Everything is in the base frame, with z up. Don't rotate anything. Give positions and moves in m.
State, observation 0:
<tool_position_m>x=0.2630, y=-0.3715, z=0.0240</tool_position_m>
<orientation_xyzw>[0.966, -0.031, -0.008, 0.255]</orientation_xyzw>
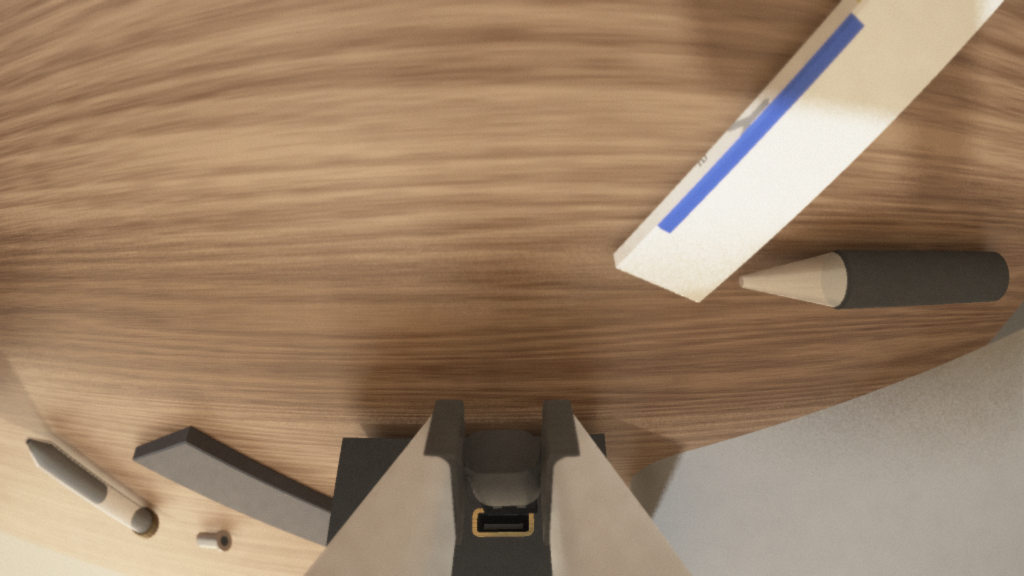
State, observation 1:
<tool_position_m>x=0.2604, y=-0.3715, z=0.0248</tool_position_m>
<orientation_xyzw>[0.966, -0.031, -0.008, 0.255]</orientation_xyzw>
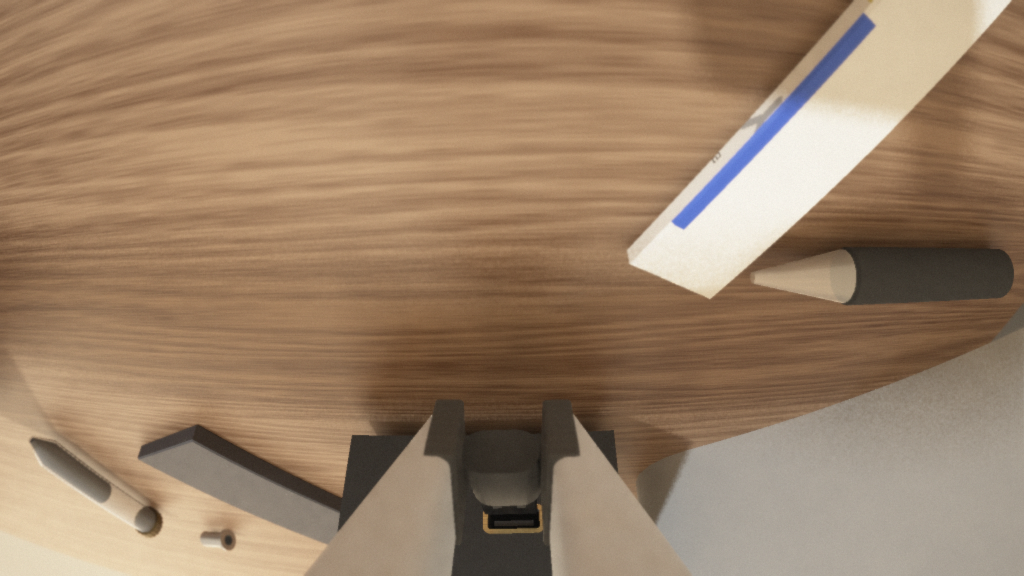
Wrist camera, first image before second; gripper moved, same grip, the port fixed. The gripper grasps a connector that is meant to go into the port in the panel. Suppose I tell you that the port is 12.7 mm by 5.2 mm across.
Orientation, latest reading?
[0.966, -0.031, -0.008, 0.255]
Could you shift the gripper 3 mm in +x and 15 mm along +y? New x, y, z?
x=0.2634, y=-0.3565, z=0.0248
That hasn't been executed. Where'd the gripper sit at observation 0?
x=0.2630, y=-0.3715, z=0.0240
